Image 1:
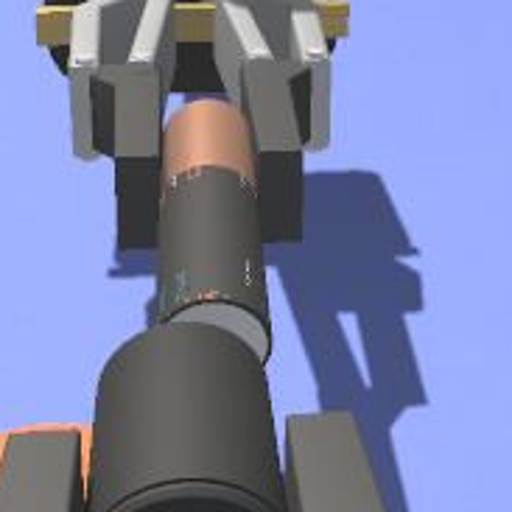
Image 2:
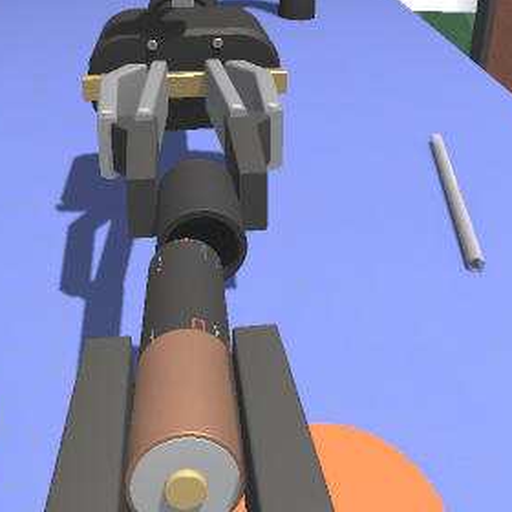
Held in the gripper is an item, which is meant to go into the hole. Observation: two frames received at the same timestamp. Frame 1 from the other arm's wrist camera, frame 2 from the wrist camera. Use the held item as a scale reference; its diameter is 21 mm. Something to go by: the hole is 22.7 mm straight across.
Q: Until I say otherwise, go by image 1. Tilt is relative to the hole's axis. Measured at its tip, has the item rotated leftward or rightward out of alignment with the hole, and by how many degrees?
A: Leftward, 2°
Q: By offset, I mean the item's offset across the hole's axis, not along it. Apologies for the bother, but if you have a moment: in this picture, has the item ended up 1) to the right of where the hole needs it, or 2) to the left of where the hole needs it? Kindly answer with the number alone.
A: 1
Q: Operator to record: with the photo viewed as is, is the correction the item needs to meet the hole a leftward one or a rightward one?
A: Leftward
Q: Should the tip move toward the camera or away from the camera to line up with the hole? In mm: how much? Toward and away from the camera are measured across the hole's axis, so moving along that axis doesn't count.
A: Away, 0.2 mm
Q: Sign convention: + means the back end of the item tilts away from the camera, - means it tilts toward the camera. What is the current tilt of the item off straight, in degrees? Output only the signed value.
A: -6
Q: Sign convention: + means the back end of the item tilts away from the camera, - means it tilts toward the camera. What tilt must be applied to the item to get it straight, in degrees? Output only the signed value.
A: +6
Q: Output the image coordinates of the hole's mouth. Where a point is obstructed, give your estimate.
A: (183, 393)
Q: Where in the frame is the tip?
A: (212, 347)
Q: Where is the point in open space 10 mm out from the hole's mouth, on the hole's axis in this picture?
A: (182, 353)
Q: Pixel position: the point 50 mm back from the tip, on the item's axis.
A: (208, 183)
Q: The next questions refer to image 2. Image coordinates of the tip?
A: (185, 272)
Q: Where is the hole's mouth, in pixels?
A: (202, 250)
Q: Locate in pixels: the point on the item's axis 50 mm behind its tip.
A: (185, 400)
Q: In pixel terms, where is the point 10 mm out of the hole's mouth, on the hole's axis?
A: (204, 270)
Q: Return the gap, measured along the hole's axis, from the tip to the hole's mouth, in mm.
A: 10.7 mm
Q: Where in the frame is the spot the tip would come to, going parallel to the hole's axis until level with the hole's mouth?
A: (184, 250)
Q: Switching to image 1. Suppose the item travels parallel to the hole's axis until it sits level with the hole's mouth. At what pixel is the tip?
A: (215, 389)
